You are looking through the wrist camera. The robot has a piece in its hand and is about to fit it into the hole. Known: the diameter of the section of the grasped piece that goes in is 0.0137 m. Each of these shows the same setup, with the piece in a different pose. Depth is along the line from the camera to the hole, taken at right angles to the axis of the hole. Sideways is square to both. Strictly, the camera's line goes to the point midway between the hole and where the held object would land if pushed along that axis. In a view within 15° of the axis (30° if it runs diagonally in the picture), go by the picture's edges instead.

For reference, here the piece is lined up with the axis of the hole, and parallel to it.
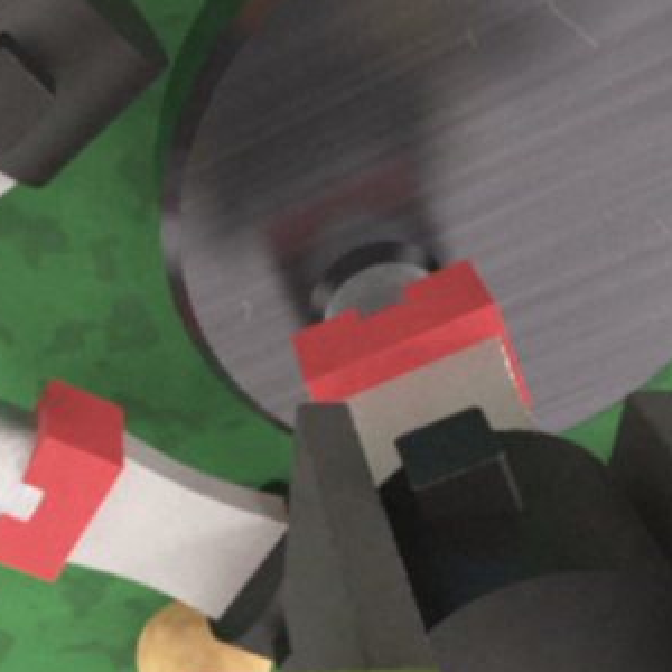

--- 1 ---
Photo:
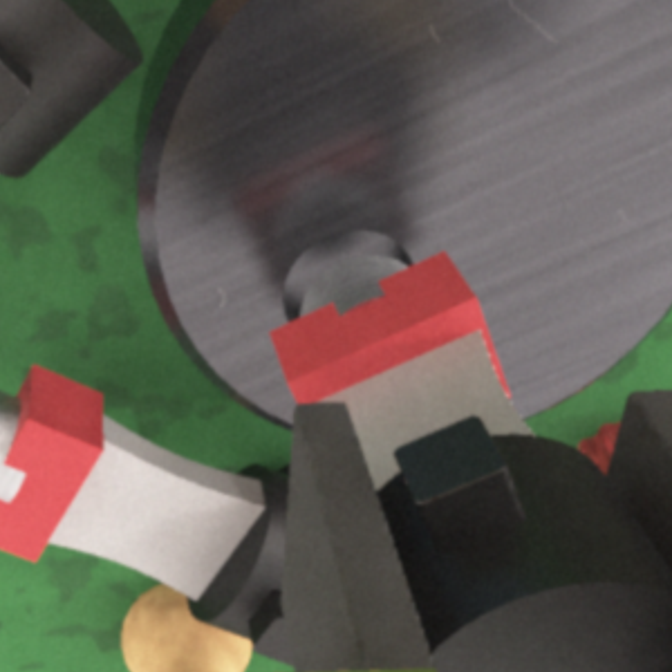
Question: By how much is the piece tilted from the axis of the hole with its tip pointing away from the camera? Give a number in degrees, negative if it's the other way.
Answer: -3
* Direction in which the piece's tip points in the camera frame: [-0.08, -0.61, 0.79]
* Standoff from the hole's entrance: 7.7 mm

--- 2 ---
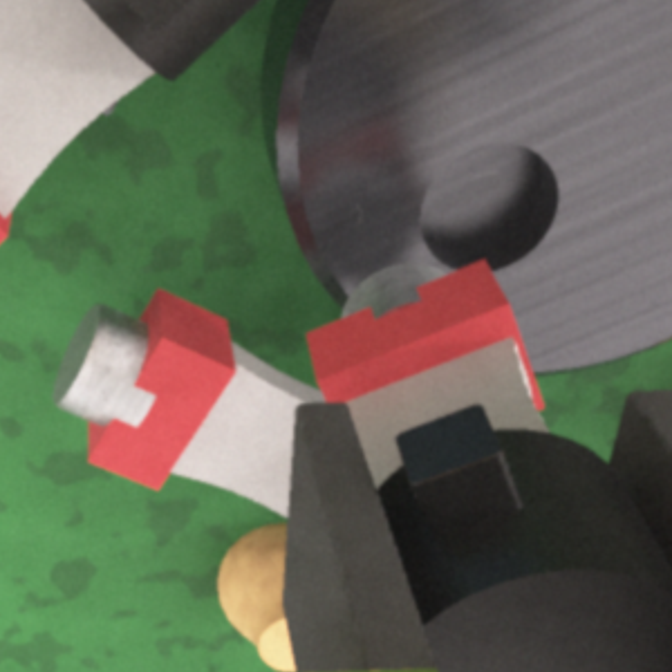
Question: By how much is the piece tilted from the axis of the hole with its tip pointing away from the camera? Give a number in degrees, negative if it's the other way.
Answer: 1
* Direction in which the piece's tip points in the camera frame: [0.02, -0.58, 0.81]
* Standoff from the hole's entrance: 10.9 mm

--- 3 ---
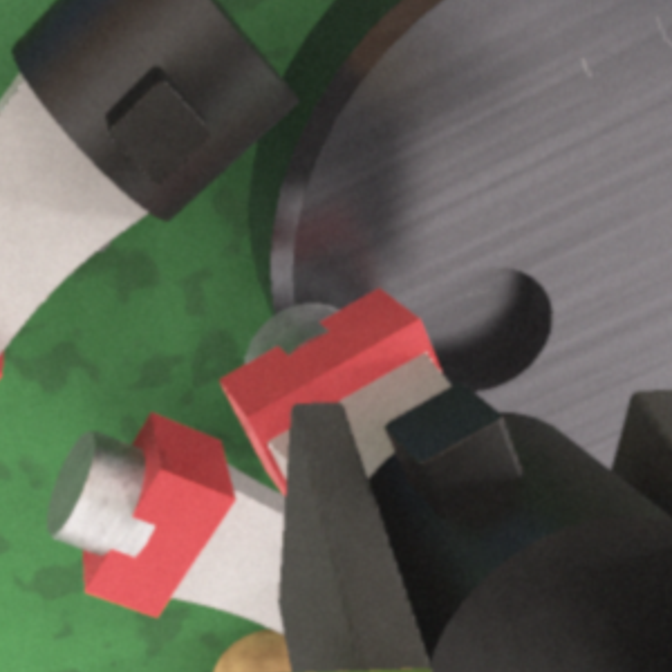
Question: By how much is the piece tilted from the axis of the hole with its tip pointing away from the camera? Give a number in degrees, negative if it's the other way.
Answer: 0
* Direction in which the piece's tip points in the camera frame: [-0.20, -0.46, 0.87]
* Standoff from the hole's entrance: 2.0 mm

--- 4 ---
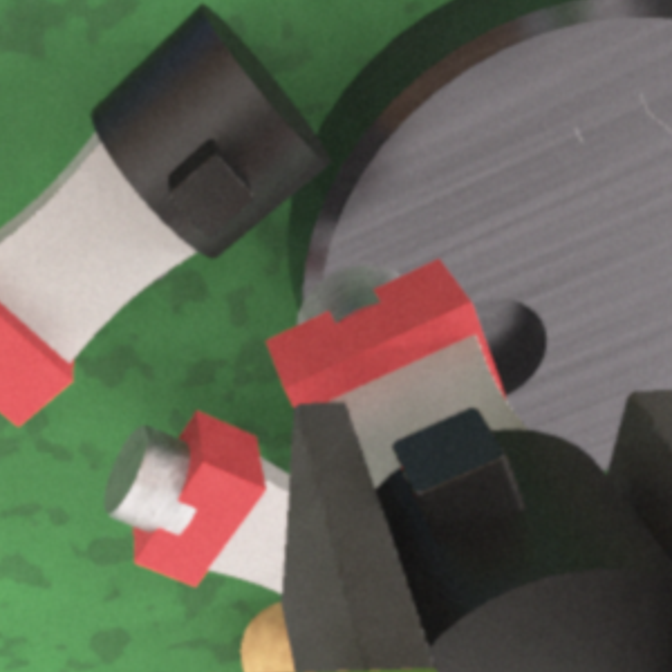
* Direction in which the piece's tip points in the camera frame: [-0.08, -0.58, 0.81]
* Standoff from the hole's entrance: 18.5 mm
